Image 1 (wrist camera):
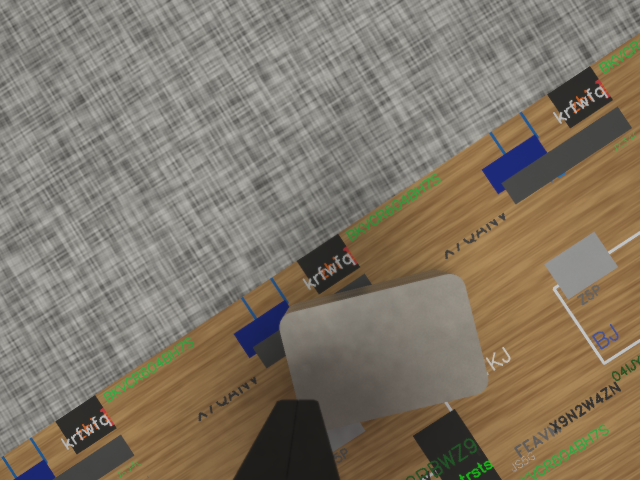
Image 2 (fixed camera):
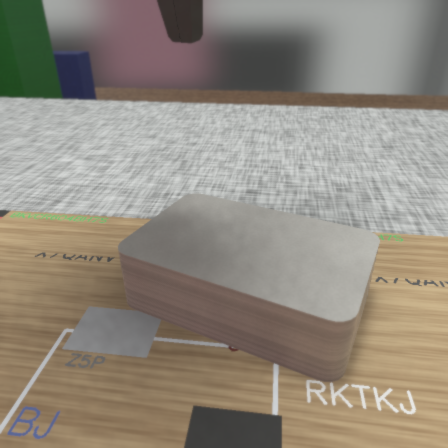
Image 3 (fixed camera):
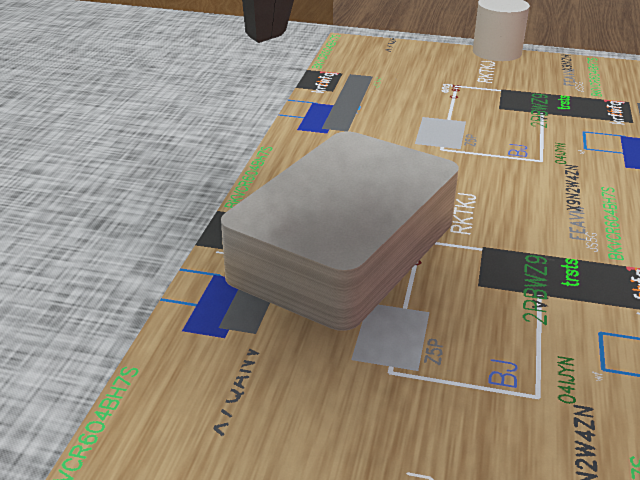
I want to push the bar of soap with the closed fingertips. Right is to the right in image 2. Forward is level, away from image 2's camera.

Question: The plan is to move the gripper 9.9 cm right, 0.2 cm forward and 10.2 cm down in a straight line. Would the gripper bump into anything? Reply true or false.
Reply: true
